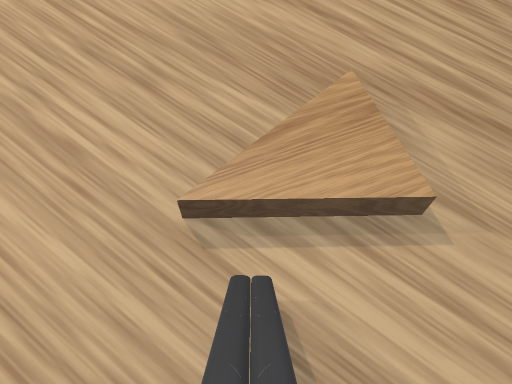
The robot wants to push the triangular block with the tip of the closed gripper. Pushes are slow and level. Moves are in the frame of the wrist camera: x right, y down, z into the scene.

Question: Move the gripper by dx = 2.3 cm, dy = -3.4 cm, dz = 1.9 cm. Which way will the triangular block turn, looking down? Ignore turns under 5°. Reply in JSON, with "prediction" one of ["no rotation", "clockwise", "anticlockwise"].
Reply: {"prediction": "no rotation"}
